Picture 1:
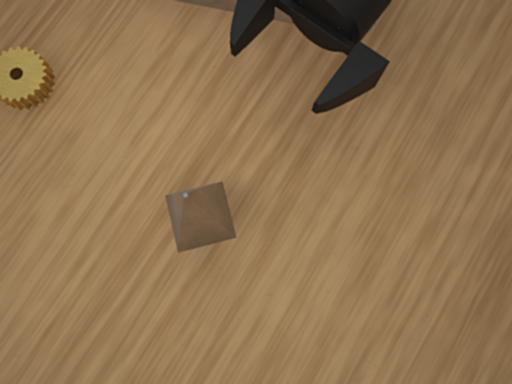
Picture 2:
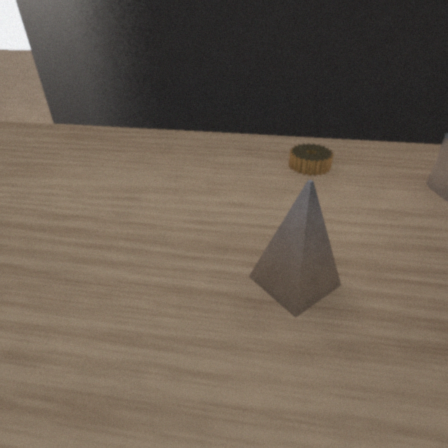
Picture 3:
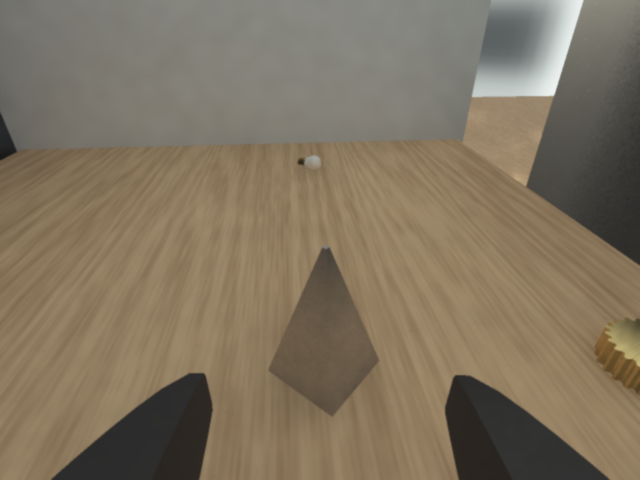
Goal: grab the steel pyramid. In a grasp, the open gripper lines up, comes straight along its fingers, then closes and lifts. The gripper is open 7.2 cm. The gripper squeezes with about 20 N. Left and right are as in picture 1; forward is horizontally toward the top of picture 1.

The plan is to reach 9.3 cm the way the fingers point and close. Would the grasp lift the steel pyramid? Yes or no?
No
